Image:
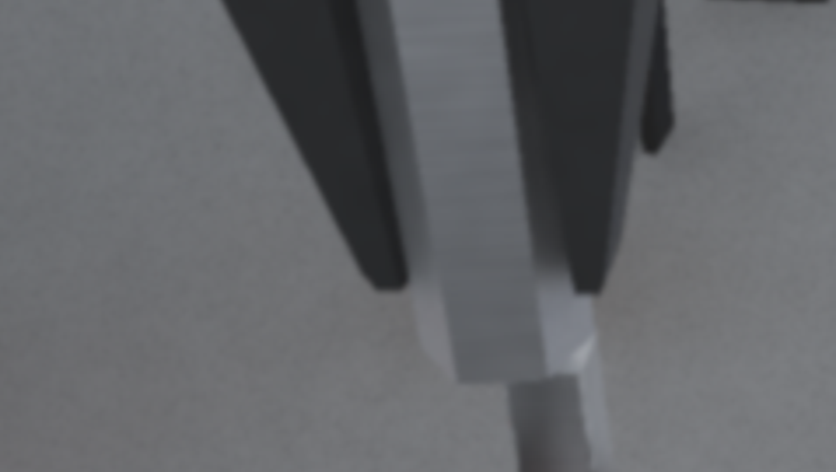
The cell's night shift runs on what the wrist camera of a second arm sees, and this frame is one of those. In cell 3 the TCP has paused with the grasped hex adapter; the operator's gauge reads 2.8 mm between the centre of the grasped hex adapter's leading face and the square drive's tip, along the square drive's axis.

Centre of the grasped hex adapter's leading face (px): [509, 343]
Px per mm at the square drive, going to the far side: 7.1
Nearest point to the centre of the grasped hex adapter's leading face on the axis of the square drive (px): [544, 320]
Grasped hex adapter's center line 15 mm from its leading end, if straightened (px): [479, 167]
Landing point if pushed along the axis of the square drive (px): [514, 373]
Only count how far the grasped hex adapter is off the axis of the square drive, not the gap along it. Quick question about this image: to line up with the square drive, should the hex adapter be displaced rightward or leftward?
It should be displaced rightward.
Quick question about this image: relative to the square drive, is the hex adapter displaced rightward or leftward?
It's displaced leftward.
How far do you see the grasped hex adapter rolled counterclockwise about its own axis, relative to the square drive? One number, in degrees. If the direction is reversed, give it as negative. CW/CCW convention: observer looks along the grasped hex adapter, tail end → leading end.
10
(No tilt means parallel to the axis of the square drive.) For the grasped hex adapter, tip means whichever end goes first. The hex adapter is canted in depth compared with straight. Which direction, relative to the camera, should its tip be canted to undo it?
Away from the camera
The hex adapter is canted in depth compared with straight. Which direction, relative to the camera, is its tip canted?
Toward the camera
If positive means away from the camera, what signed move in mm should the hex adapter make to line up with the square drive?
+2 mm
